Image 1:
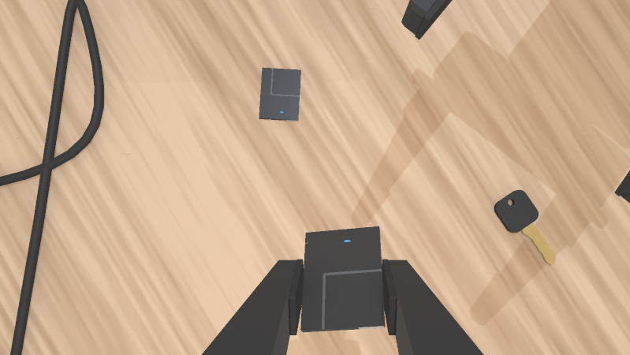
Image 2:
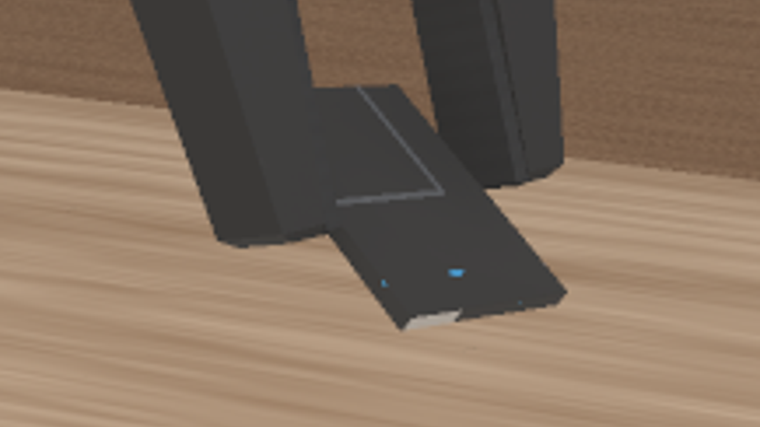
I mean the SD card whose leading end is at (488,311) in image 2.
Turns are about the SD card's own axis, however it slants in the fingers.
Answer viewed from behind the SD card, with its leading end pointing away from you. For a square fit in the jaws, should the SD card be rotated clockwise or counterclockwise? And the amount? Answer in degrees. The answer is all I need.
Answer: clockwise, 10 degrees
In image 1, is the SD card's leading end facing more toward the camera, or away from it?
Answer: away
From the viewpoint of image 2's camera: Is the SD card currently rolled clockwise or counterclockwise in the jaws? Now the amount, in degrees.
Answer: clockwise, 10 degrees
